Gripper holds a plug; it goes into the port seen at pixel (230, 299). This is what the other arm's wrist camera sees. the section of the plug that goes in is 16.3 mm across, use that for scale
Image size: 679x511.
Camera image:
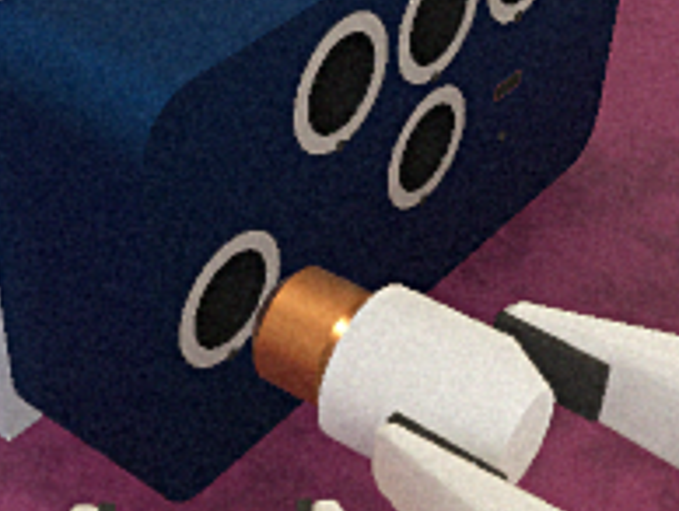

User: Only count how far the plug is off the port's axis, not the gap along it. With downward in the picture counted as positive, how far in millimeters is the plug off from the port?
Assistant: -1.3 mm

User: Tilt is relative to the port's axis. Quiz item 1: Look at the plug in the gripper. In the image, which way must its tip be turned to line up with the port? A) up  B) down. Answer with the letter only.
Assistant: A

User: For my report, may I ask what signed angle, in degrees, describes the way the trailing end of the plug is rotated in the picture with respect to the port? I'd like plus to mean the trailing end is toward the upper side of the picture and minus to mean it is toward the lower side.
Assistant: +2.4°

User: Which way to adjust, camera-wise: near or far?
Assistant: Far.
